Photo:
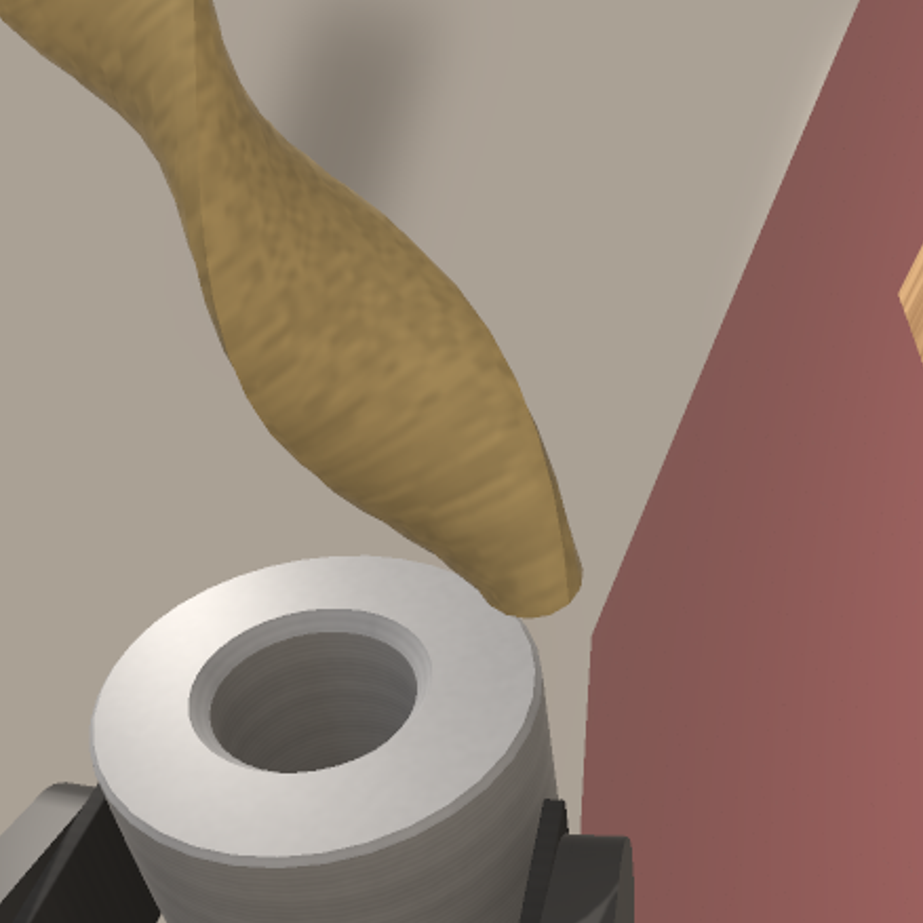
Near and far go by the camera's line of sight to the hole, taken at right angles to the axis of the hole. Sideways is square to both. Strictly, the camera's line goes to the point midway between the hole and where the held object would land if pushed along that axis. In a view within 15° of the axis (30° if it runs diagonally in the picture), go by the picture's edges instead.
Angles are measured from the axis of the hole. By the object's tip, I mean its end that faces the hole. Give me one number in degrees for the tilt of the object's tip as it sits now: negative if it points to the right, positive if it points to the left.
-28°

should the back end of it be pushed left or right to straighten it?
right

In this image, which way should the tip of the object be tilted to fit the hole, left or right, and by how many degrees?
Left, 28 degrees

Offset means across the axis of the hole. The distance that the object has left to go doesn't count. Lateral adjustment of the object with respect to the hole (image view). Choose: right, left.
Left

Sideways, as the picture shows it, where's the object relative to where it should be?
Too far right
